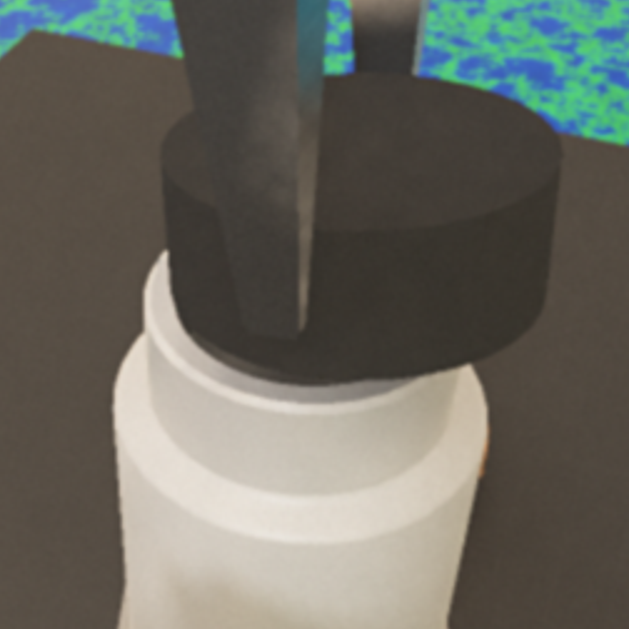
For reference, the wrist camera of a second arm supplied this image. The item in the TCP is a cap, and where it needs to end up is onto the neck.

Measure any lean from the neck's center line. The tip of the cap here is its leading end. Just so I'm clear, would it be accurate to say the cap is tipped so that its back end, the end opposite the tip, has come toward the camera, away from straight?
No
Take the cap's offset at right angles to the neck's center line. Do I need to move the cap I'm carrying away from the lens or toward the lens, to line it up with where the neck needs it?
I need to move it away from the lens.
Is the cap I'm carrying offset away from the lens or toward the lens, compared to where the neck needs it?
It's offset toward the lens.
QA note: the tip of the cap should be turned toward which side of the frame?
Left
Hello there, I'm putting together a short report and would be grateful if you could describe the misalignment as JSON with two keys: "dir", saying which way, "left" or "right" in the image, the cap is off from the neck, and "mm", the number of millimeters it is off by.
{"dir": "right", "mm": 7.1}
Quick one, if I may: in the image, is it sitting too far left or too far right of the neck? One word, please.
right
